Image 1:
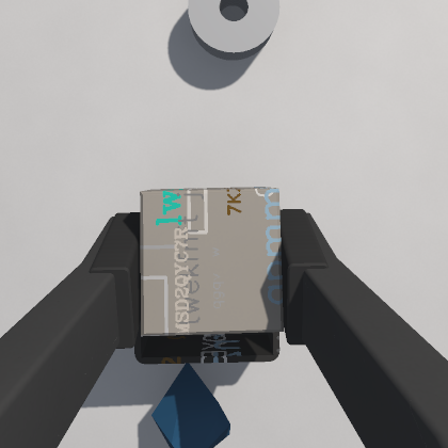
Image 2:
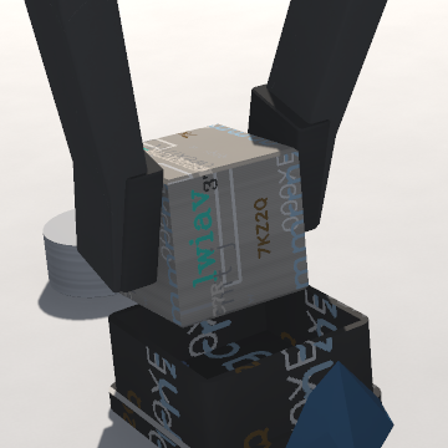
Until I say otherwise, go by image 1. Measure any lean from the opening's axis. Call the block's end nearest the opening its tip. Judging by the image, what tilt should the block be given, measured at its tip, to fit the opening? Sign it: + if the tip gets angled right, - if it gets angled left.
2°

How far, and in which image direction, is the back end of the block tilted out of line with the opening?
2° to the right

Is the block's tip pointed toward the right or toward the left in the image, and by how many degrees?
Toward the left, 2°

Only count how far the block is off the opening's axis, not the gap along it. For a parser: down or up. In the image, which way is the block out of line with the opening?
up

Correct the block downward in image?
Yes

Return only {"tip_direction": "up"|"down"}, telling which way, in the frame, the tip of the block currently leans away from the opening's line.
{"tip_direction": "down"}

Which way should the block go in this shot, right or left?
It should go left.
